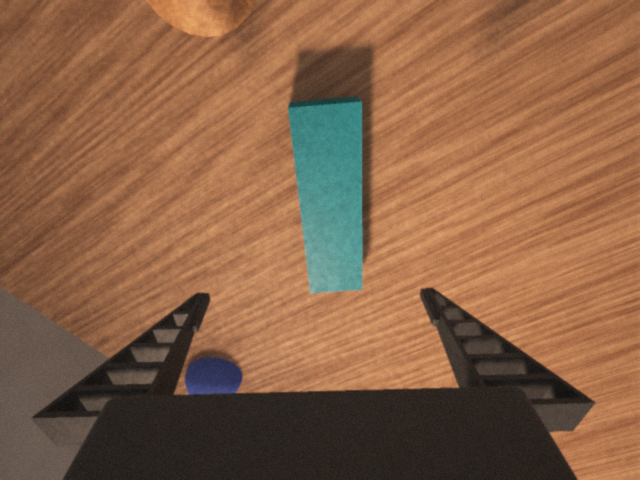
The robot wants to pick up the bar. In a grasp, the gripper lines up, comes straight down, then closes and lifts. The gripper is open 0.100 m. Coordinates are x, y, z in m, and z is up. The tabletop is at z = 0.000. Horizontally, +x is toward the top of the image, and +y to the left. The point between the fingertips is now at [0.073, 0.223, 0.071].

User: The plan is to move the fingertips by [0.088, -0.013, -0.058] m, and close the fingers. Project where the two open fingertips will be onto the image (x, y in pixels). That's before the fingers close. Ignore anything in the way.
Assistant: [235, 74] and [441, 72]

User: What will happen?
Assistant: The fingers miss it, and close on air.

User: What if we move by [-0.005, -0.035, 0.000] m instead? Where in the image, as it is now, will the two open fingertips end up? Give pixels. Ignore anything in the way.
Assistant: [284, 302] and [488, 298]

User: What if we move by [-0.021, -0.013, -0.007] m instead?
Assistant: [245, 317] and [433, 312]

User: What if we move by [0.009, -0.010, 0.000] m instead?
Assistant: [228, 281] and [445, 277]
